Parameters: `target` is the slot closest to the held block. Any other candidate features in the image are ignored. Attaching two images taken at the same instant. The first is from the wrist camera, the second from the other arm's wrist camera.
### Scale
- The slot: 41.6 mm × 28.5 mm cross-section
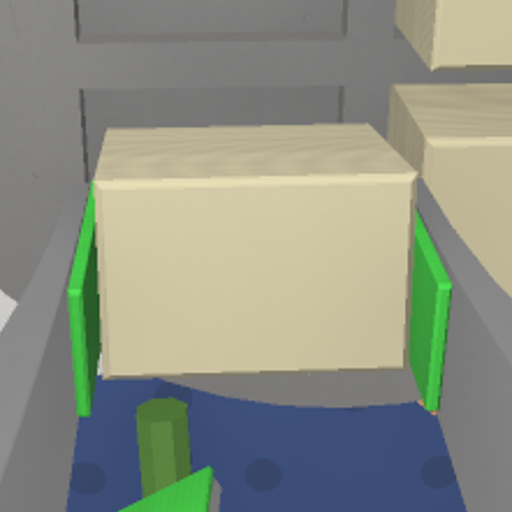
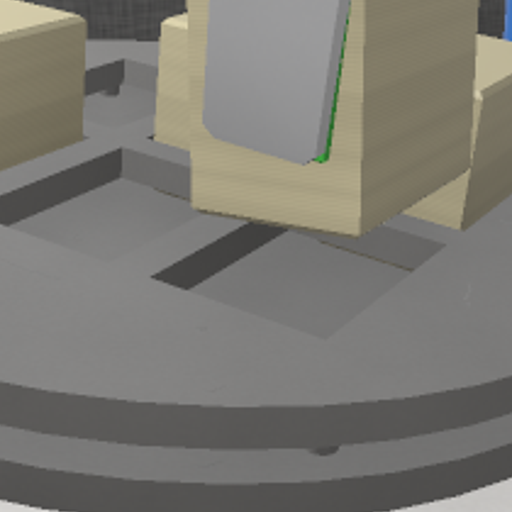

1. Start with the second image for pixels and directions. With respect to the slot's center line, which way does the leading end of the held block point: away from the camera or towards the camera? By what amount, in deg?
4.8° towards
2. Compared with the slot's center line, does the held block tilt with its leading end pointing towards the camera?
yes
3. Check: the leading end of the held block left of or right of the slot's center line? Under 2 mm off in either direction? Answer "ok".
right
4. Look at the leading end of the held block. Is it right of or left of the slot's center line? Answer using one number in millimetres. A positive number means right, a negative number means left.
3.5
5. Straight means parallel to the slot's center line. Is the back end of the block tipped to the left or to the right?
left
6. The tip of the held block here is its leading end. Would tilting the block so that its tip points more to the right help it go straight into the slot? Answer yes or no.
no
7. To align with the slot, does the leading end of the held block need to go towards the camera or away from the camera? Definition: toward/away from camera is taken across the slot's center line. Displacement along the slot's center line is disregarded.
towards
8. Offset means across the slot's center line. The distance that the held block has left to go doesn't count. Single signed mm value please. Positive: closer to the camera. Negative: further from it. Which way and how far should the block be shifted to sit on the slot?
2.5
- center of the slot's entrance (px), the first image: (212, 172)
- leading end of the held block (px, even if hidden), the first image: (238, 208)
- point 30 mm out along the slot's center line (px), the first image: (216, 251)
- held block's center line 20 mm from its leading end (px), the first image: (248, 247)
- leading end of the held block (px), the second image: (338, 193)
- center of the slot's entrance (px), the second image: (306, 260)
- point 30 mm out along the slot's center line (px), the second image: (329, 67)
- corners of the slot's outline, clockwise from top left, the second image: (149, 277), (291, 198), (447, 244), (325, 340)
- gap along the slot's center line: 10.3 mm
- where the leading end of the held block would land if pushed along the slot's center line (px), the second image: (330, 256)
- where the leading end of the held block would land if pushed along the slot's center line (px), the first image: (235, 183)
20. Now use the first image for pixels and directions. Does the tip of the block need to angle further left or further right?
Further right
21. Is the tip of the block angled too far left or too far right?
Too far left
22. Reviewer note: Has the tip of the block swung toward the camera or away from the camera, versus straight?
The tip has swung 7.4° away from the camera.
